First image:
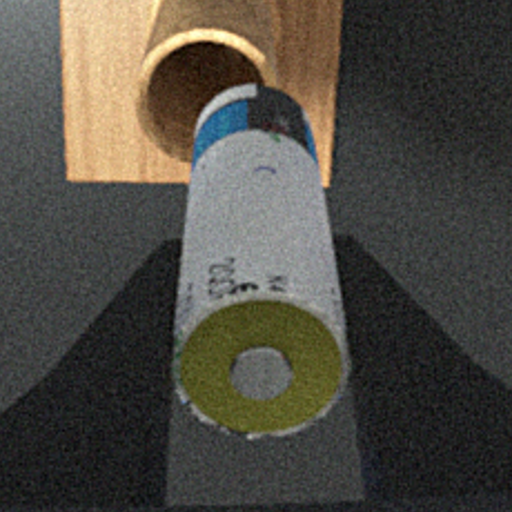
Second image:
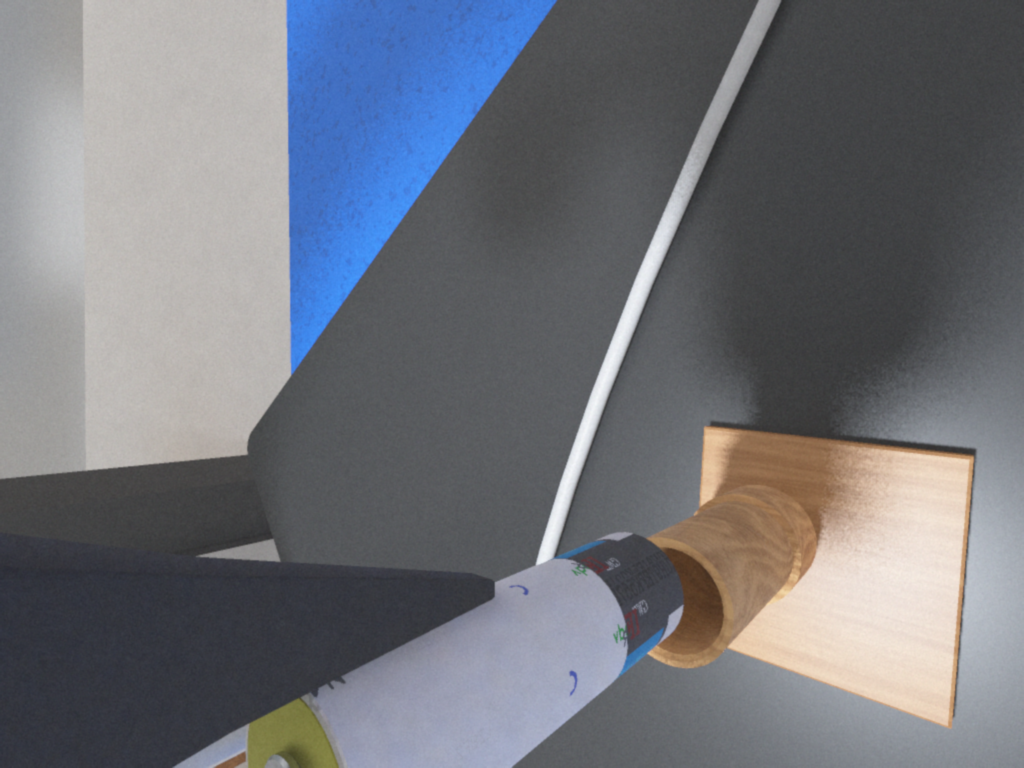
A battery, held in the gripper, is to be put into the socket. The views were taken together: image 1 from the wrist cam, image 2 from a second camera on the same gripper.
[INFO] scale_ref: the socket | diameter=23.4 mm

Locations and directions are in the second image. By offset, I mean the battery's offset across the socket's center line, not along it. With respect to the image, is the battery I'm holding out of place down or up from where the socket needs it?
up
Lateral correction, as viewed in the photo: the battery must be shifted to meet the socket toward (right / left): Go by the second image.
Left
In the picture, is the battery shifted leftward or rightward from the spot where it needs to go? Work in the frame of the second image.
It's shifted rightward.
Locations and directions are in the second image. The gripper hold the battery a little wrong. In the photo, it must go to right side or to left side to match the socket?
Left side
